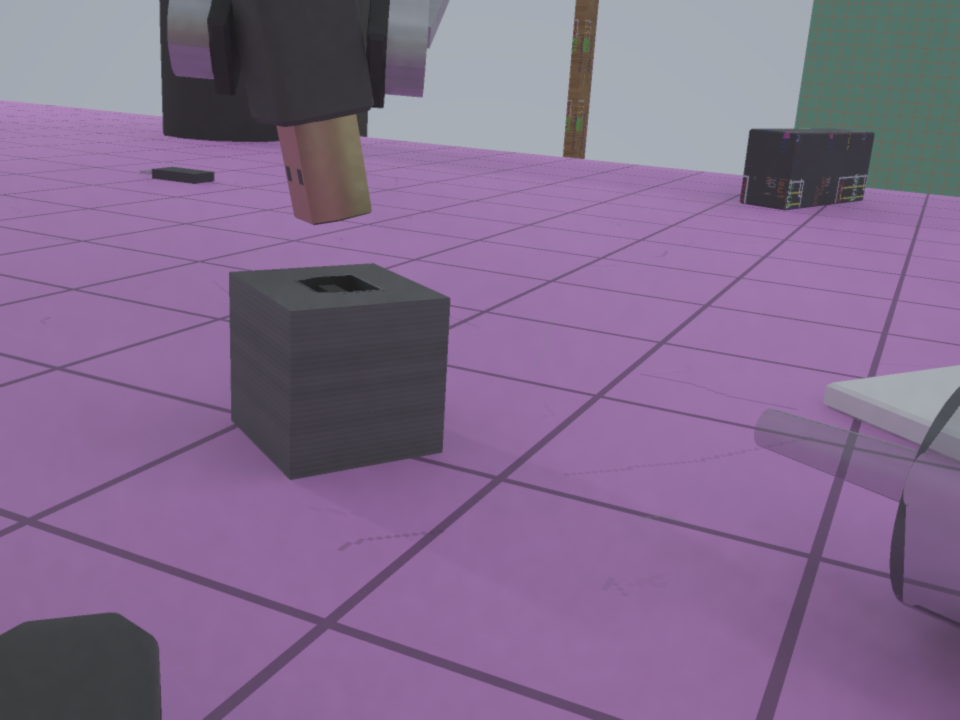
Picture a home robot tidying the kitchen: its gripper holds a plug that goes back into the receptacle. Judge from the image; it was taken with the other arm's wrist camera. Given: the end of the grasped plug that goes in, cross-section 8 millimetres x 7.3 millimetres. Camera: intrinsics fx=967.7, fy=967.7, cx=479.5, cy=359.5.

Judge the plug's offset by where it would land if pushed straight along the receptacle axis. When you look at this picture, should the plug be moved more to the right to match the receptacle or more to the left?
right

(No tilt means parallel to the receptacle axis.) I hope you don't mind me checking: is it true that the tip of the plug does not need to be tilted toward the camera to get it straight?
No

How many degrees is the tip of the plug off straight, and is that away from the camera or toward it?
4.2°, away from the camera

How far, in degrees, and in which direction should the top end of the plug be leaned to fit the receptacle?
10.9° to the right

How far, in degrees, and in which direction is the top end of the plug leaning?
10.9° to the left

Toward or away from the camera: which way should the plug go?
Toward the camera

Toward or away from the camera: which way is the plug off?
Away from the camera

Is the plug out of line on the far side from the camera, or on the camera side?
On the far side from the camera, 1.7 mm.
